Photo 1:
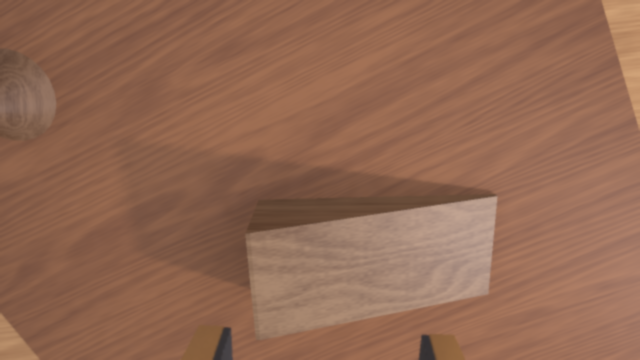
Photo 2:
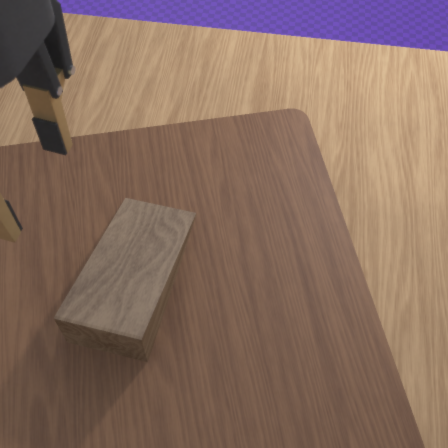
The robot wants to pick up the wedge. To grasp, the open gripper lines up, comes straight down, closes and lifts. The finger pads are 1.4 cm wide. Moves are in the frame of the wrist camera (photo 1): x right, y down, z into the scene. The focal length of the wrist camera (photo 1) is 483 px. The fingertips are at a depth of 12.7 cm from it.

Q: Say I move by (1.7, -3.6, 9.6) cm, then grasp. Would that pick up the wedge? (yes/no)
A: no

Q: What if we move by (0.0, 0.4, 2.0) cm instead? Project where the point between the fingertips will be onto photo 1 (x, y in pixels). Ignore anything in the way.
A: (323, 342)

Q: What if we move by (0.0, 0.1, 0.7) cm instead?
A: (324, 345)

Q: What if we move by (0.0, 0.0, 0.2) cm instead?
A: (325, 348)

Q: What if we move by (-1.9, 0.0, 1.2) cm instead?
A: (259, 336)
